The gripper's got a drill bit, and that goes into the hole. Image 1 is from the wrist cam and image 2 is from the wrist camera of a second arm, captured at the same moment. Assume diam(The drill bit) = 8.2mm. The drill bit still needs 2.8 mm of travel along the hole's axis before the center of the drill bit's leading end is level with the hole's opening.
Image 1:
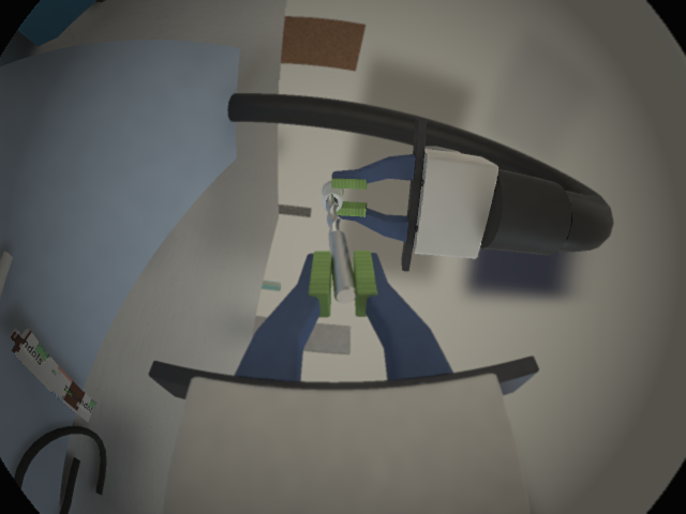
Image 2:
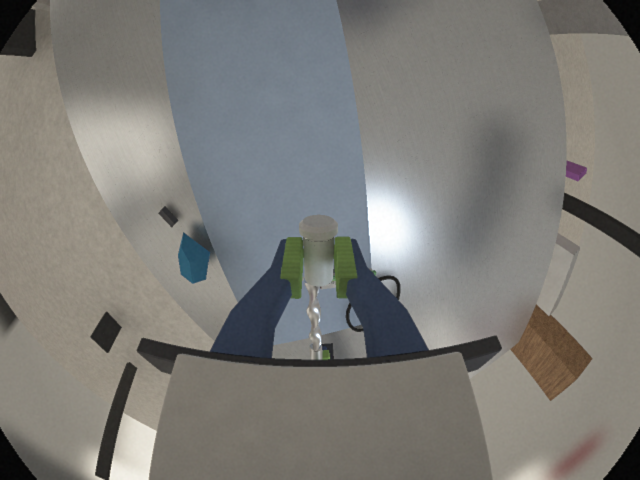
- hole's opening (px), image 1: [331, 203]
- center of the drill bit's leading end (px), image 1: [331, 199]
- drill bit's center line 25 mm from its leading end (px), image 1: [333, 214]
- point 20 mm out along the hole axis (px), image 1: [330, 214]
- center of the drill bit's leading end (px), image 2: [311, 281]
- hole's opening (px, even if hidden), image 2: [318, 277]
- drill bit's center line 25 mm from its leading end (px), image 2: [313, 317]
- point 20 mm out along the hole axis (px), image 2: [319, 305]
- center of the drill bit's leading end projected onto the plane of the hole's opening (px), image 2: [311, 277]
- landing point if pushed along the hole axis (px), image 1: [331, 198]

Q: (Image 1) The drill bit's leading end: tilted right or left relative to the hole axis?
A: left

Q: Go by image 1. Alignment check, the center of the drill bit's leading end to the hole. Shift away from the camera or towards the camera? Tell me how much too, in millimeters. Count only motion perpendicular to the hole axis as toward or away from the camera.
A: 3.5 mm away

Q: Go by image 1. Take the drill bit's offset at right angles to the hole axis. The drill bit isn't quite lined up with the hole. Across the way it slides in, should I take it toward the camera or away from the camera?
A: away

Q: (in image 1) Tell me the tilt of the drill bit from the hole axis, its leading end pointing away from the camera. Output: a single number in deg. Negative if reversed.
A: -1

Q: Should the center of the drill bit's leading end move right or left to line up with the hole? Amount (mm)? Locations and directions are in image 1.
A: 0.6 mm right
